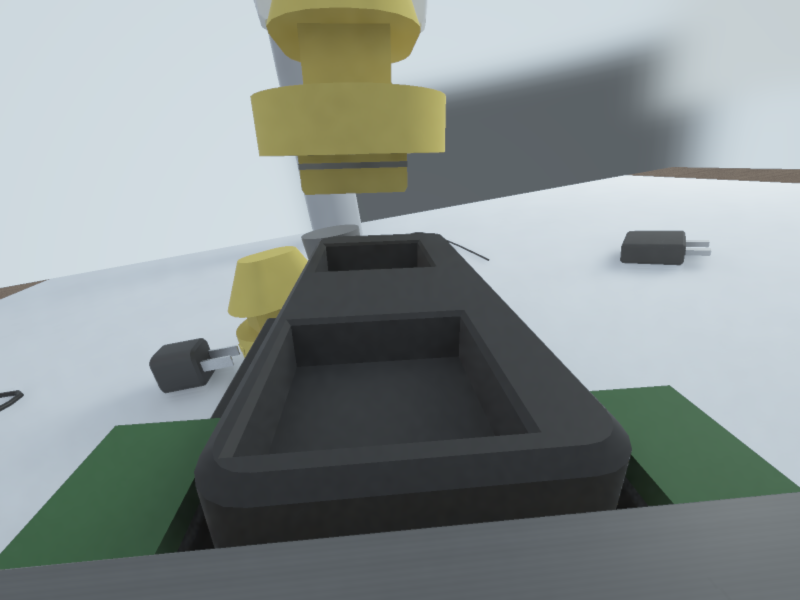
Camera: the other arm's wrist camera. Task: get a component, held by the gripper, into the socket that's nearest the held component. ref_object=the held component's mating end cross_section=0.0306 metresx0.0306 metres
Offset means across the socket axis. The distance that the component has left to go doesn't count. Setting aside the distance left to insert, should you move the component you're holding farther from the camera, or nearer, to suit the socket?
Nearer

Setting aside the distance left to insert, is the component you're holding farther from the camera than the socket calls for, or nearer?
Farther

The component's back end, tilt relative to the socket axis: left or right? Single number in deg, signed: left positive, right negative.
0

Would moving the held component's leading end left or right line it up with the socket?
right

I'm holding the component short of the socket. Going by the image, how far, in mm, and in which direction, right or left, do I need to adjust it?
4.2 mm, right

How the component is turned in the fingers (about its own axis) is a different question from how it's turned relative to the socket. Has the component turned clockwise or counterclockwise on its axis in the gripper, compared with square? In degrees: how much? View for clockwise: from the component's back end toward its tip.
4° clockwise

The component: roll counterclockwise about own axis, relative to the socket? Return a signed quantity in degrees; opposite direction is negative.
0
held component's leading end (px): (356, 189)
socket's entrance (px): (372, 253)
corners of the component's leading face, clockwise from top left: (305, 195), (317, 187), (396, 184), (404, 191)
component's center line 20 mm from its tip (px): (352, 122)
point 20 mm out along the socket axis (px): (369, 191)
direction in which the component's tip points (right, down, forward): [0.02, 0.93, 0.37]
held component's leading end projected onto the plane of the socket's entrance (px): (360, 249)
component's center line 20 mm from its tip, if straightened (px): (352, 122)
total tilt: 0°
